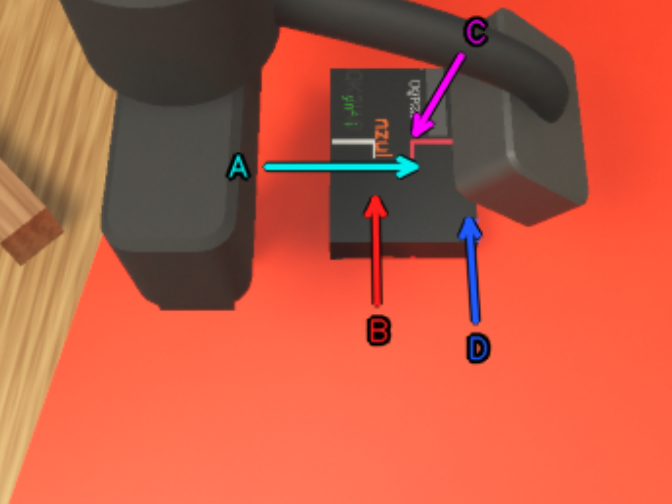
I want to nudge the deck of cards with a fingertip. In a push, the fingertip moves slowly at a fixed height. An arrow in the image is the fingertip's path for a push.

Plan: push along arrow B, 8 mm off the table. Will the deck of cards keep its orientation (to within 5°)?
No
